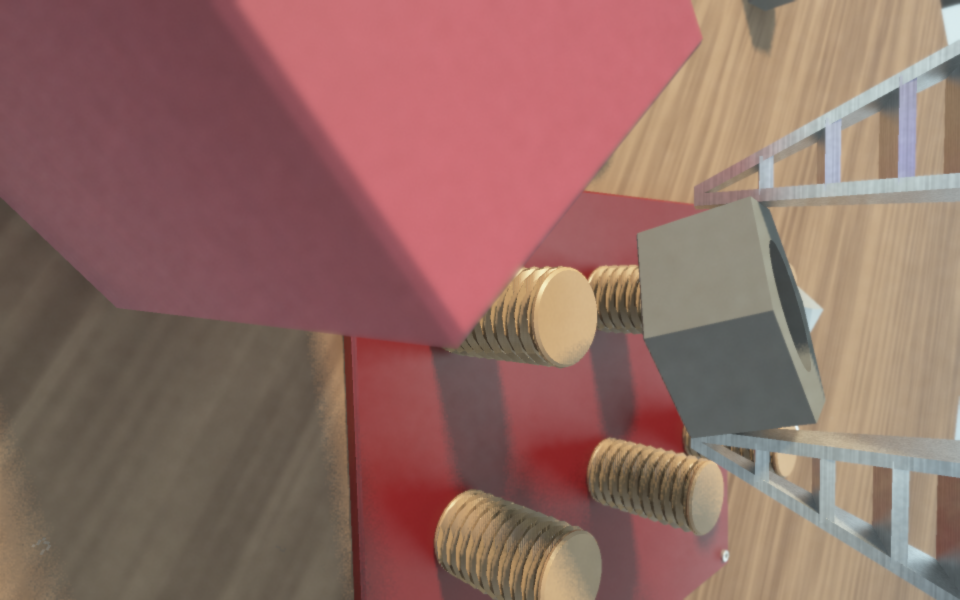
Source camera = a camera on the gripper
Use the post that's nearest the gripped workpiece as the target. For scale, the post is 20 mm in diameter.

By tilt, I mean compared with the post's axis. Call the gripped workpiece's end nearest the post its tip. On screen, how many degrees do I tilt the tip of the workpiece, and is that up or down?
16°, up
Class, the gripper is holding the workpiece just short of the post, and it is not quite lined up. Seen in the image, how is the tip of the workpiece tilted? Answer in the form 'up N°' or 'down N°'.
down 16°
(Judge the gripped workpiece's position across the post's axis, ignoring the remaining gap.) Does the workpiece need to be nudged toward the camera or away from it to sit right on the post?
Toward it
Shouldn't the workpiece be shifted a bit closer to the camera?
Yes
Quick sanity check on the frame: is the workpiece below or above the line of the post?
Below
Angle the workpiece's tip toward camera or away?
away
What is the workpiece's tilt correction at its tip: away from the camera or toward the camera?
The tip needs 12° away from the camera.
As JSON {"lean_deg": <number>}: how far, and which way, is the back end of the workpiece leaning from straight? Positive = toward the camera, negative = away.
{"lean_deg": -12}
